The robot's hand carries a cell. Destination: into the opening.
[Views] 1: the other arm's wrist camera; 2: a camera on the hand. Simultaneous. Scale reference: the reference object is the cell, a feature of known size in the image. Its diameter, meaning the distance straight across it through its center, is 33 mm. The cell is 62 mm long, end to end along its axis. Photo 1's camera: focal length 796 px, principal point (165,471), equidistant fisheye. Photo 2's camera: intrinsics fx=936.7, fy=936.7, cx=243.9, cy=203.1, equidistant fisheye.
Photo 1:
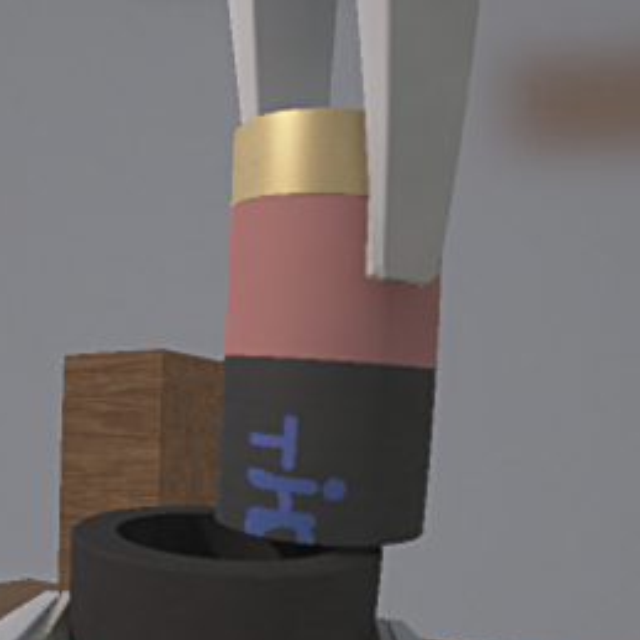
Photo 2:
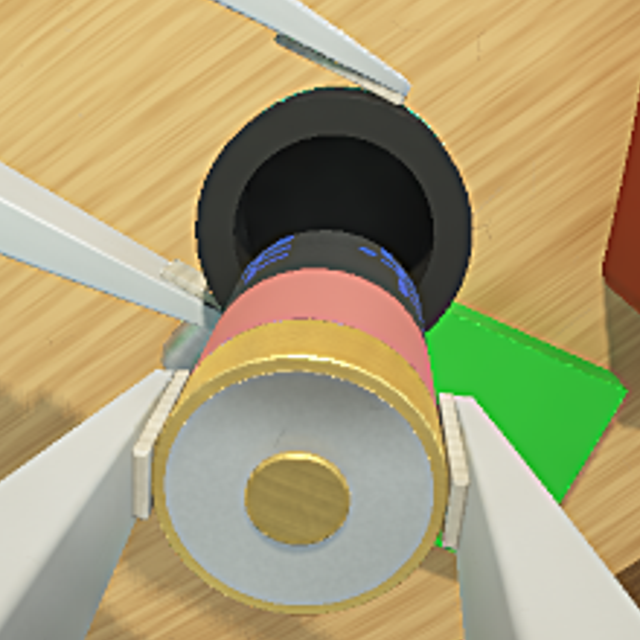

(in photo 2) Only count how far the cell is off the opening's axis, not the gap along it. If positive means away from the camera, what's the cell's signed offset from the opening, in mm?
+15.3 mm
